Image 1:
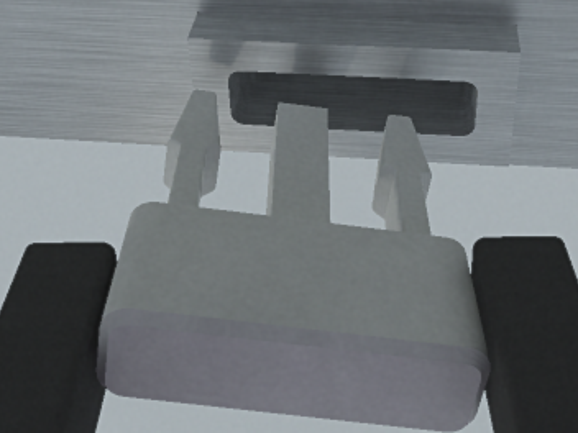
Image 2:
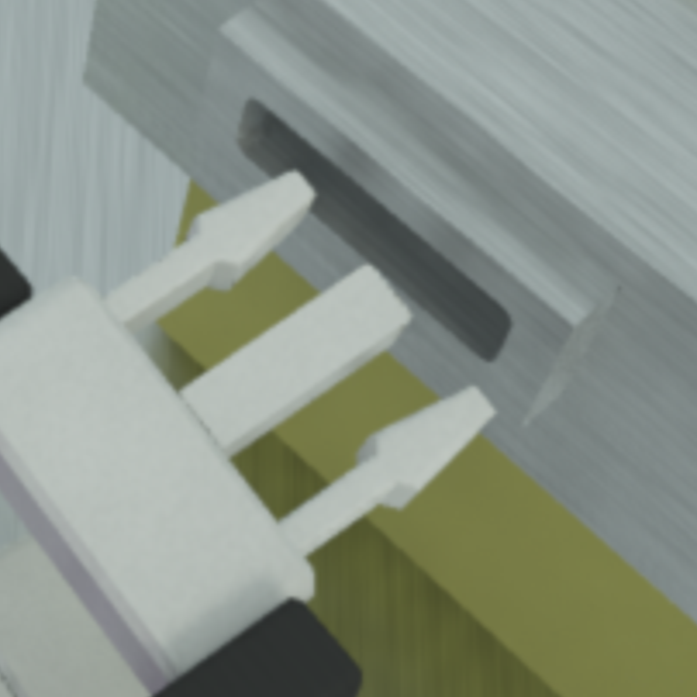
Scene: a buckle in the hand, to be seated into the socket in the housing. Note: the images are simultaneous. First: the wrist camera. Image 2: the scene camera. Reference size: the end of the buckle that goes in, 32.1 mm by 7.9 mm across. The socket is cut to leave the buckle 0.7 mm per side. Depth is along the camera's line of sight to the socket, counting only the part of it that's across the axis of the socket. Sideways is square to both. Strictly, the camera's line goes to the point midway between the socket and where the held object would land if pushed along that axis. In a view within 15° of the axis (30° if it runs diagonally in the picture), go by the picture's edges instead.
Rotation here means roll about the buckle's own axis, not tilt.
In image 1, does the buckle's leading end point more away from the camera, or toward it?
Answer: Away
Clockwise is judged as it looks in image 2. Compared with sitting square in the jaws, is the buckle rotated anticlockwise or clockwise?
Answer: Clockwise
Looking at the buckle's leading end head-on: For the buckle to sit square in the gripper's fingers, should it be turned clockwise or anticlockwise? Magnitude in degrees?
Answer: 10° clockwise
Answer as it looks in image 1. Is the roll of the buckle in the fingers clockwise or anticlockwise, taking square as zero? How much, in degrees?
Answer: 10° clockwise
